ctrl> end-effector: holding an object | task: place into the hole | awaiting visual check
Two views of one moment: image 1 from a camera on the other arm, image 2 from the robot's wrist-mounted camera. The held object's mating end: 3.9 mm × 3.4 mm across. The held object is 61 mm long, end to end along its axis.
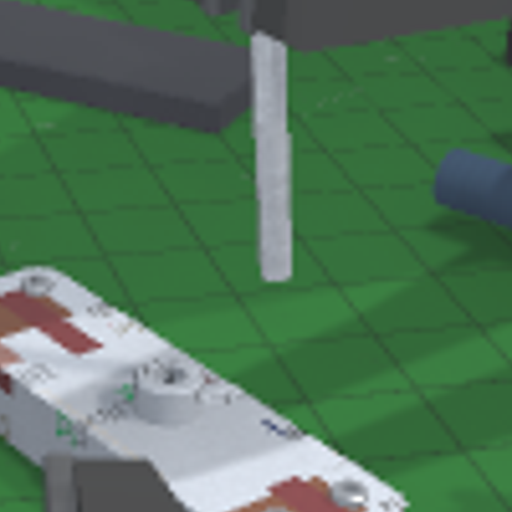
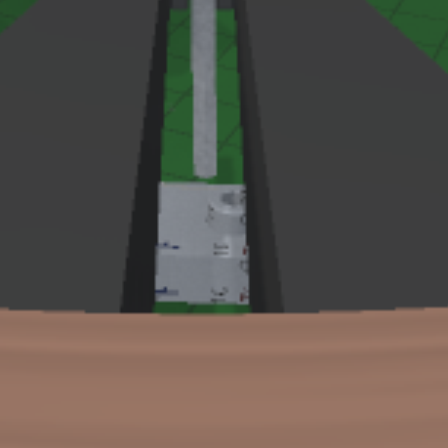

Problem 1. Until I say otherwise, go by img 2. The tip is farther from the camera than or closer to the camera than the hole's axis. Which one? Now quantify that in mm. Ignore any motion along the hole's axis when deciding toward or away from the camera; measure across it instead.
Closer, 11.6 mm
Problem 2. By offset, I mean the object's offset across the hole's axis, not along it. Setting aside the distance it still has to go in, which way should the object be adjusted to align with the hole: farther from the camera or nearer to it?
Farther
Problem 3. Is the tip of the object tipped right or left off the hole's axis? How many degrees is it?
Right, 3°
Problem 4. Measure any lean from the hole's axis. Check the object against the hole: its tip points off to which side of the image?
Right
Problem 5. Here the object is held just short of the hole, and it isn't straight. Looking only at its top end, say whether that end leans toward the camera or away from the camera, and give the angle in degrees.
Away from the camera, 10°
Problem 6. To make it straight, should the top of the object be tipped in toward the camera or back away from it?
It should be tipped 10 degrees in toward the camera.
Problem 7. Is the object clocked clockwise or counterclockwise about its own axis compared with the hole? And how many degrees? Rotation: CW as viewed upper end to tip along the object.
Can't tell exactly from this view: probably between 36° clockwise and 7° counterclockwise. A closer look or another angle would help.
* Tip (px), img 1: (276, 274)
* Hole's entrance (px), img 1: (168, 374)
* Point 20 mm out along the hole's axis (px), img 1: (177, 223)
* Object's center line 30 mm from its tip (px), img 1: (268, 50)
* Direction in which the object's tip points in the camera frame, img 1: [0.10, 0.81, 0.58]
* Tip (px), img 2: (205, 174)
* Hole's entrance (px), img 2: (233, 198)
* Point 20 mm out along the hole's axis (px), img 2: (238, 94)
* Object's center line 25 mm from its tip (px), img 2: (203, 17)
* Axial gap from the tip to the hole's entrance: 12.2 mm
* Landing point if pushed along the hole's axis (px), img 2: (203, 237)
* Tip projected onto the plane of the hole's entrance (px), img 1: (268, 364)
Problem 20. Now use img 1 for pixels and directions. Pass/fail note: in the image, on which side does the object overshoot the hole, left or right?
Right
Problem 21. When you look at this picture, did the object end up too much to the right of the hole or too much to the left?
right
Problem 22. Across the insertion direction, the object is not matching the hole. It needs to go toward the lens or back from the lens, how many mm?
Toward the lens, 4.0 mm.
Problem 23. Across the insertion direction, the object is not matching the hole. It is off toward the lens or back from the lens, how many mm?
Back from the lens, 4.0 mm.
